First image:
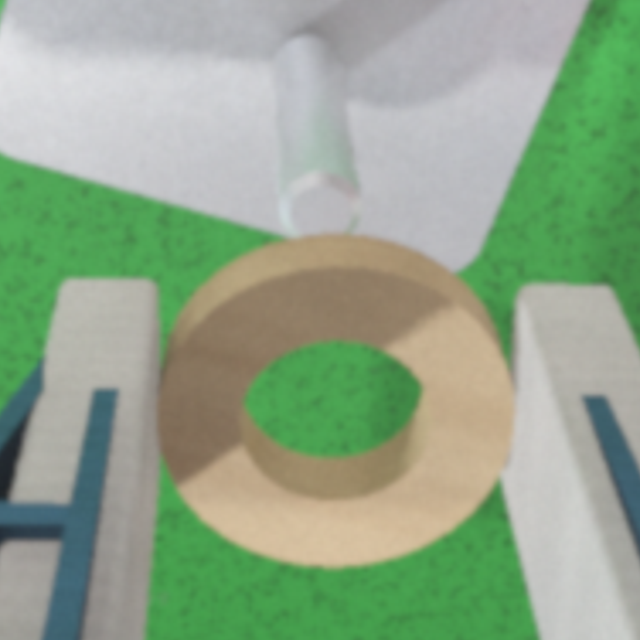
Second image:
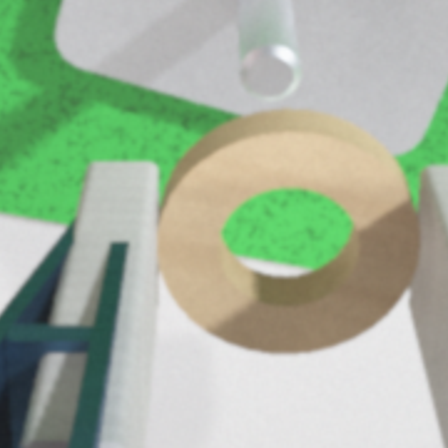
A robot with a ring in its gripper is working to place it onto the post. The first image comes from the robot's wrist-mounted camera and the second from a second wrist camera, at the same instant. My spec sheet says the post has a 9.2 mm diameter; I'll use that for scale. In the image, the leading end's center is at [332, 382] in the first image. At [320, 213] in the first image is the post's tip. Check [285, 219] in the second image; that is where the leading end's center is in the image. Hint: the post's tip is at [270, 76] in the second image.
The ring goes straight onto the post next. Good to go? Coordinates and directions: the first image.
Yes. It's lined up and straight, so push it straight on.
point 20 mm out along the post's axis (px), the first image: [330, 318]
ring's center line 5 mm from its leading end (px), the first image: [335, 419]
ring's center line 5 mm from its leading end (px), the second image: [288, 245]
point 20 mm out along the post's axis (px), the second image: [276, 148]
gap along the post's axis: 33 mm
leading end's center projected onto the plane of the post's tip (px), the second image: [273, 87]
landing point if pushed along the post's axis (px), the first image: [316, 198]
